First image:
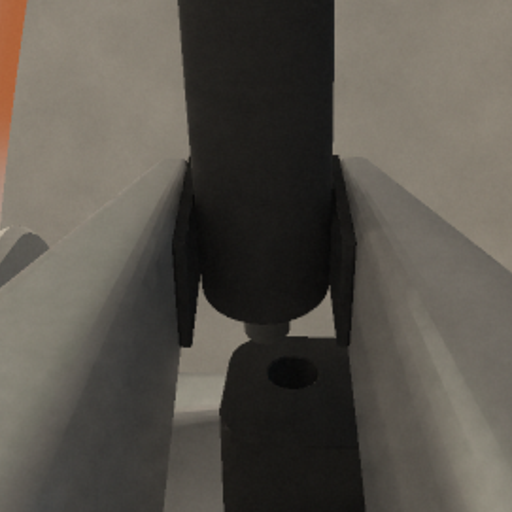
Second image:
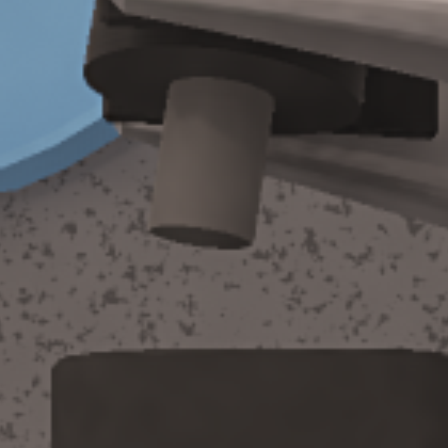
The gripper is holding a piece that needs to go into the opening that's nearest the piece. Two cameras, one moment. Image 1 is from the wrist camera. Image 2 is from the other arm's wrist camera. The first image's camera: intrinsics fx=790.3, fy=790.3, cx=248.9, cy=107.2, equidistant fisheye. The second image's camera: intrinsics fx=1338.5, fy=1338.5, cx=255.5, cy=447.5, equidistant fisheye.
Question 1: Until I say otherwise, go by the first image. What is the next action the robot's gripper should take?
Swing the piece's rear end 8° further from the camera, pivoting on its leading end. Move the piece 3 mm to the right. Then slide it straight in.
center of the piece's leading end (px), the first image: (267, 329)
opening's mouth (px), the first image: (293, 371)
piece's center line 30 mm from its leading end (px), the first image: (257, 45)
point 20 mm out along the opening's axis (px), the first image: (297, 195)
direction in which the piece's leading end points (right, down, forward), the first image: [0.04, 0.88, 0.47]
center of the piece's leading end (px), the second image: (200, 237)
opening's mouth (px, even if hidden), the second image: (206, 367)
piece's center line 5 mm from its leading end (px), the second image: (217, 123)
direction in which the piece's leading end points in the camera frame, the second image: [-0.13, 0.99, -0.04]
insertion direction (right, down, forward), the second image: [0.01, 1.00, -0.05]
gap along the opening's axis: 5 mm
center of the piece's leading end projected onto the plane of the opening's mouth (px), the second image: (200, 360)
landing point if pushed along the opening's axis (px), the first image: (267, 369)
